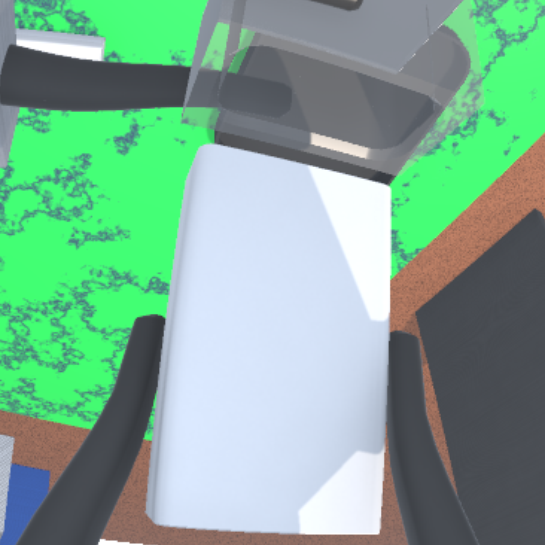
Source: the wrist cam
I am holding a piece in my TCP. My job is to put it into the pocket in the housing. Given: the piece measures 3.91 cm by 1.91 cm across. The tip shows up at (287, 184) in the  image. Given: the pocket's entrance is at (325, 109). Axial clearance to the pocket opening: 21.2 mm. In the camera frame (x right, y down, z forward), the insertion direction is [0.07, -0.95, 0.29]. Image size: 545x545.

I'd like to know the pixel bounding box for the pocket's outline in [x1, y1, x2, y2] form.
[210, 45, 446, 160]
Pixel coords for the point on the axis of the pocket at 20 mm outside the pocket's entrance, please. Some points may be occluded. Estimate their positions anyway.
(321, 188)
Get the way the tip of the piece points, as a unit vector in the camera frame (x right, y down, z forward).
[0.07, -0.95, 0.29]
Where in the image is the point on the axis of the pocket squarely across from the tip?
(321, 193)
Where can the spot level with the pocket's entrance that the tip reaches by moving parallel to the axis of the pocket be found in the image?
(294, 99)
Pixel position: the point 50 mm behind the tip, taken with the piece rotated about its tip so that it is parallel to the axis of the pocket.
(267, 439)
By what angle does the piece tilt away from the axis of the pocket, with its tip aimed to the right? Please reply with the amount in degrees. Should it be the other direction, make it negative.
0
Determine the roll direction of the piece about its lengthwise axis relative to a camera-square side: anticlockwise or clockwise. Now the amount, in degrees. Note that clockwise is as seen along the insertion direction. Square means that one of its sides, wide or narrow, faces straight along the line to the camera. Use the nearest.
clockwise, 17°
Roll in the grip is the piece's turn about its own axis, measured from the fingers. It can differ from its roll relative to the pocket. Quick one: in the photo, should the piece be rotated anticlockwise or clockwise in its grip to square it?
It should be rotated anticlockwise in its grip.
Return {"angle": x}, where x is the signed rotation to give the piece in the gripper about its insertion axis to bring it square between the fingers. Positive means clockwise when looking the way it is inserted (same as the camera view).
{"angle": -20}
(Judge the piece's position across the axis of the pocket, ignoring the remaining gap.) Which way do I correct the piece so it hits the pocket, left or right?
right
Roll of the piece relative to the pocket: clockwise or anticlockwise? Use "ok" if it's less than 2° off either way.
ok
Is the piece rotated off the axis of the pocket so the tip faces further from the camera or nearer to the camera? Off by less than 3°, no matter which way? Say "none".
none
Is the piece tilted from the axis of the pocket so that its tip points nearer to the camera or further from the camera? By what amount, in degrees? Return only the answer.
0°
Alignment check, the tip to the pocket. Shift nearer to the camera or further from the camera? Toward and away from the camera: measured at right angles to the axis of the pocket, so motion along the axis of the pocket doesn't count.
further
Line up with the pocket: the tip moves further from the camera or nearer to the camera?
further
